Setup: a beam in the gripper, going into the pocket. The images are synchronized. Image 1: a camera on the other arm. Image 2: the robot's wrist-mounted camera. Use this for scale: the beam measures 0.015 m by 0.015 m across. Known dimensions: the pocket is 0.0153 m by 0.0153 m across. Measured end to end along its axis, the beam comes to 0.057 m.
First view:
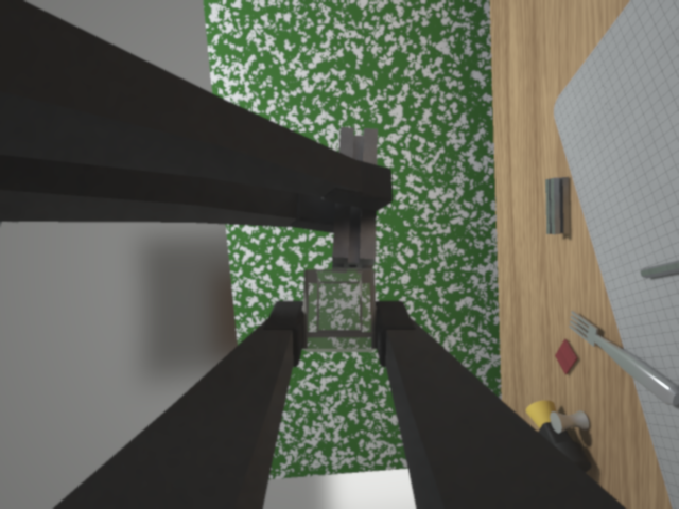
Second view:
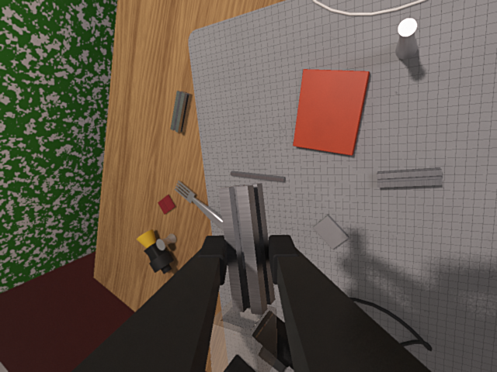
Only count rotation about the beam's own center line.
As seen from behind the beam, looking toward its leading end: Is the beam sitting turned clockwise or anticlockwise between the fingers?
clockwise
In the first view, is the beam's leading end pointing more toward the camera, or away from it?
toward
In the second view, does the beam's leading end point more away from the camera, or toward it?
away
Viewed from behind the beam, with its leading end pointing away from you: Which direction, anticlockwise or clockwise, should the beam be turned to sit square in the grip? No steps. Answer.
anticlockwise
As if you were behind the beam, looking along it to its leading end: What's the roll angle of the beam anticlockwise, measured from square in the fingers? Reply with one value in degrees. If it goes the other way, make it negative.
-28
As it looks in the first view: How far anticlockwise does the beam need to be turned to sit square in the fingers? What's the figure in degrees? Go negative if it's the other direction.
-28
